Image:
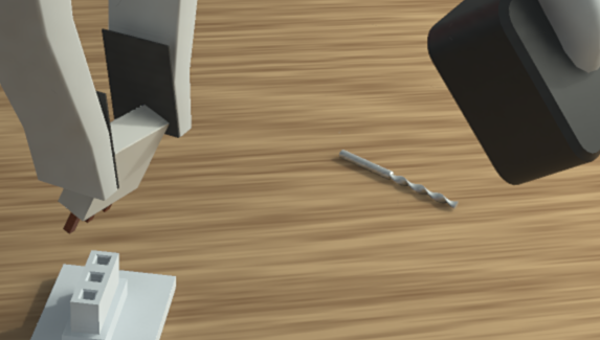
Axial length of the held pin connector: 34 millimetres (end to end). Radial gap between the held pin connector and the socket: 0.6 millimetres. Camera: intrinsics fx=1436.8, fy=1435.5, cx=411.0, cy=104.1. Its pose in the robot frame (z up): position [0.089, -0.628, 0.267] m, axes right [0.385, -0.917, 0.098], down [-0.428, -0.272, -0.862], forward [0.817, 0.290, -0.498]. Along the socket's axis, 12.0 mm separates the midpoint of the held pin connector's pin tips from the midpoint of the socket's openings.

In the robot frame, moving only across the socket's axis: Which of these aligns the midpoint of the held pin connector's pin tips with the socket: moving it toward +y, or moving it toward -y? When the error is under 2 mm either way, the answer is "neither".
-y
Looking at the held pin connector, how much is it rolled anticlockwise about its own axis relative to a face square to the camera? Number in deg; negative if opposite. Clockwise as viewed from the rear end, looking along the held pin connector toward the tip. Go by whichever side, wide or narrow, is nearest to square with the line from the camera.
-22
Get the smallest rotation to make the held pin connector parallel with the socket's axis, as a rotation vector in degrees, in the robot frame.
[-21, -6, 0]
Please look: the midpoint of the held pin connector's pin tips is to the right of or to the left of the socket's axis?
Left
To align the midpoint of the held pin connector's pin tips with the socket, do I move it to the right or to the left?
Right
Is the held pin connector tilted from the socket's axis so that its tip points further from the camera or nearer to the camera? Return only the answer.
Further
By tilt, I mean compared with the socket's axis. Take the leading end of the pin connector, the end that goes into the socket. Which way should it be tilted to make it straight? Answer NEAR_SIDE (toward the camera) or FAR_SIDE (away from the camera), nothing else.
NEAR_SIDE
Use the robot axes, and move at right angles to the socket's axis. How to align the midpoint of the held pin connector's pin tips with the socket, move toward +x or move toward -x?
-x
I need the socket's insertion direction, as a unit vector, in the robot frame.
[0.00, 0.00, -1.00]
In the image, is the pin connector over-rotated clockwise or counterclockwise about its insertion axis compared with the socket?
clockwise
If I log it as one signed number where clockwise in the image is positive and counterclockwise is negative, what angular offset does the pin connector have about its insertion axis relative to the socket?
24°
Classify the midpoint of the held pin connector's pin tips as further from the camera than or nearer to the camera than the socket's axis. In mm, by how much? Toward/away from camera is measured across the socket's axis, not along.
Further, 10.7 mm
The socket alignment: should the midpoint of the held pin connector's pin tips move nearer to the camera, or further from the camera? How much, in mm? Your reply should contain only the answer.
Nearer, 10.7 mm
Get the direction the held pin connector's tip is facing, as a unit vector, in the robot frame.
[-0.10, 0.35, -0.93]
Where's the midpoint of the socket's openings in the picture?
(95, 276)
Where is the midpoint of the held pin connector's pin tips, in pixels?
(86, 219)
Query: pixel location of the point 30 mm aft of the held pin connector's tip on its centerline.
(124, 139)
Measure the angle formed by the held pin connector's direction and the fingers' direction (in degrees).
28 deg
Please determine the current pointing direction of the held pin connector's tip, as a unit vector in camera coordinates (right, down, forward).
[-0.45, 0.75, 0.49]
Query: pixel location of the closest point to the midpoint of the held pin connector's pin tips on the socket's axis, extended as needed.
(94, 241)
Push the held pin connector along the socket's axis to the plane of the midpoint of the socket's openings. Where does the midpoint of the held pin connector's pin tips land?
(87, 254)
